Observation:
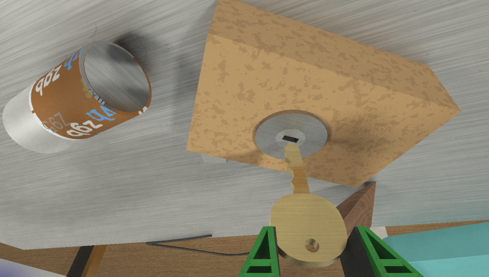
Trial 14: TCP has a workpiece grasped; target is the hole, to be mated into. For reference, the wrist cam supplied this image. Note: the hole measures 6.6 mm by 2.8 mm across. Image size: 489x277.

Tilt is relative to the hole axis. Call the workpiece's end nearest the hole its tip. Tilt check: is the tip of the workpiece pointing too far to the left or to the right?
left

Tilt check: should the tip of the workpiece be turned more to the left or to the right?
right

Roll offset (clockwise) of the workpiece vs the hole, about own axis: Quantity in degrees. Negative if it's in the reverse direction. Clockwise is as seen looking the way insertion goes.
-17

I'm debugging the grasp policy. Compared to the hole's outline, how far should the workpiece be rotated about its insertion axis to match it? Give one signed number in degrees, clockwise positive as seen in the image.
17°

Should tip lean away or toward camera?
toward

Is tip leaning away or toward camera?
away
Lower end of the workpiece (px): (289, 145)
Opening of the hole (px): (290, 139)
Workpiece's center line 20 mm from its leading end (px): (297, 183)
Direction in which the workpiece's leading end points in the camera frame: [0.00, -0.66, 0.76]
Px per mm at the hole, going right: 2.4
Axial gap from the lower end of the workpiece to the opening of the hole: 3.0 mm
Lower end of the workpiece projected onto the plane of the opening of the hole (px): (289, 140)
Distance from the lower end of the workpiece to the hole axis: 0.8 mm
